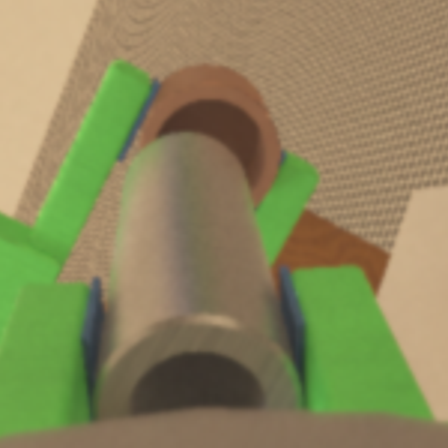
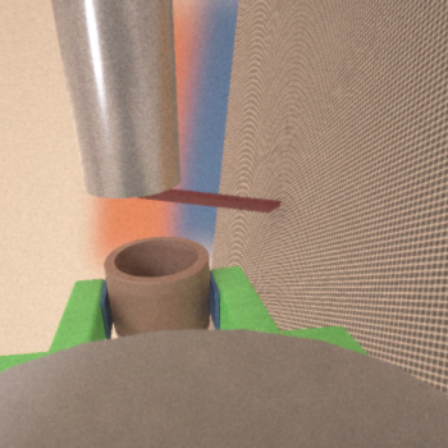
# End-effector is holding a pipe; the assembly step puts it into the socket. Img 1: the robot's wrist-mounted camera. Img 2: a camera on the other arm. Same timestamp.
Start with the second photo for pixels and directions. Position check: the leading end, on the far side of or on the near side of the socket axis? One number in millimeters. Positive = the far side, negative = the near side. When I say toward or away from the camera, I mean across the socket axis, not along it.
-3.8
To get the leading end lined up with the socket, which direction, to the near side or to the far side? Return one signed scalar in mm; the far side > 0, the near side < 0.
3.8
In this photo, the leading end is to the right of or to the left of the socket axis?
Left
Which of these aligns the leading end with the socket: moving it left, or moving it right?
Right
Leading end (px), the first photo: [185, 195]
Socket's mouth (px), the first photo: [209, 156]
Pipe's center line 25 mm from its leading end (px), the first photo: [188, 239]
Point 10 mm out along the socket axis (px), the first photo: [211, 169]
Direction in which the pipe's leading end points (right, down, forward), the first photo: [-0.03, -0.46, 0.89]
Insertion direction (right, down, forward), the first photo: [-0.03, -0.46, 0.89]
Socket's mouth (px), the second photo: [156, 257]
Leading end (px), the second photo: [132, 183]
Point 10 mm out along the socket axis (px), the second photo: [153, 224]
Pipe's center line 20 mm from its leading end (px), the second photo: [123, 94]
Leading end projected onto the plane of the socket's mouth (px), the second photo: [141, 264]
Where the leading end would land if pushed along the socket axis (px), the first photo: [183, 163]
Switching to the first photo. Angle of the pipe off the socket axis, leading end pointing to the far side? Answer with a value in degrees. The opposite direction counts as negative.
0
